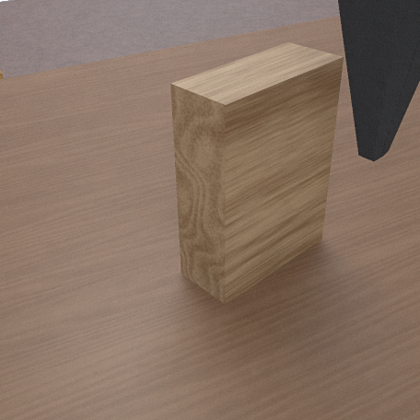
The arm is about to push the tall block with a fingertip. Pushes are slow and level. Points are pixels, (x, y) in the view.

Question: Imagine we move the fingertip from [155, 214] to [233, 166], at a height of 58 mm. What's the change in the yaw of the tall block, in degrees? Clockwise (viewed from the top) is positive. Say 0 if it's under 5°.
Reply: 0
